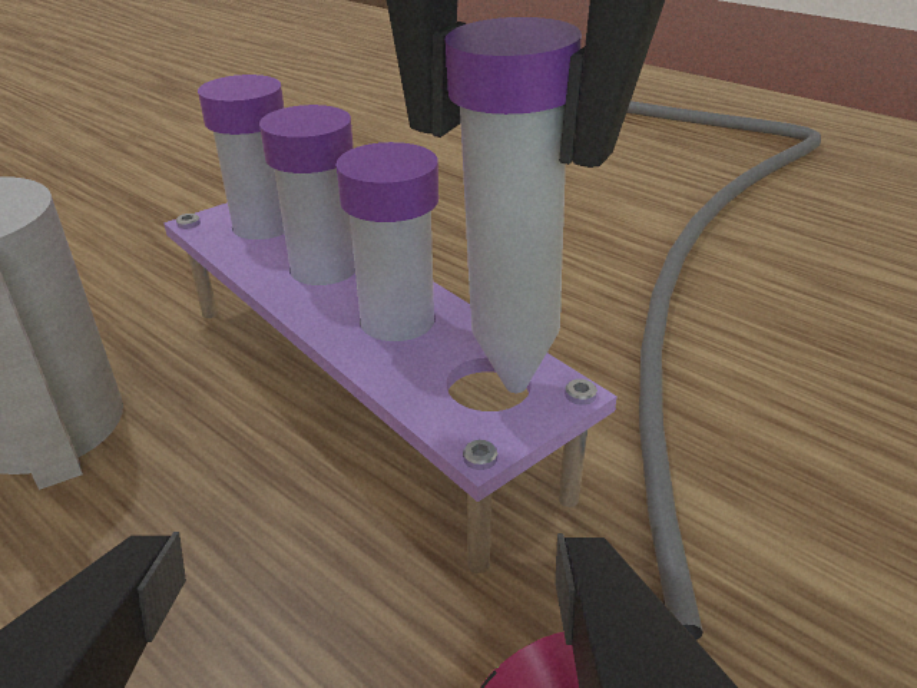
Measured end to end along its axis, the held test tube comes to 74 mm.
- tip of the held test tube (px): (516,386)
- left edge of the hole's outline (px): (446,381)
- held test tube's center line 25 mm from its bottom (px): (515,290)
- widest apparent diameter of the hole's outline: 85 px
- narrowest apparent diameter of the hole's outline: 53 px
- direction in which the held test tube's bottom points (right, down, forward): [0.05, 0.80, 0.60]
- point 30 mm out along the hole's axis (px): (491,265)
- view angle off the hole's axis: 51 degrees
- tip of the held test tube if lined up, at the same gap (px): (488,382)
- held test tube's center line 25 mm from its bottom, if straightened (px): (520,289)
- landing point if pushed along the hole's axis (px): (516,387)

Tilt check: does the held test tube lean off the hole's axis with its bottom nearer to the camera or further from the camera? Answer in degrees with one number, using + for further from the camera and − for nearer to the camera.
1

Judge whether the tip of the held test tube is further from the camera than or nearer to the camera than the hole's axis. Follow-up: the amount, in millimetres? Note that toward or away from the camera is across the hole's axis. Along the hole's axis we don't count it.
0.9 mm nearer

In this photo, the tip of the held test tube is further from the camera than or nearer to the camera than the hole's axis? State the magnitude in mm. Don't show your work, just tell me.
0.9 mm nearer

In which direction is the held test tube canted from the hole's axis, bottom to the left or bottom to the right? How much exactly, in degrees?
3 degrees right

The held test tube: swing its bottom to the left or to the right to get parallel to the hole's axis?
left

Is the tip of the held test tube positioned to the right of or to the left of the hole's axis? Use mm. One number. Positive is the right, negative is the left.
6.1

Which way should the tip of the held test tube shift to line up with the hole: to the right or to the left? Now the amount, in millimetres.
6.1 mm left
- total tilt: 3 degrees
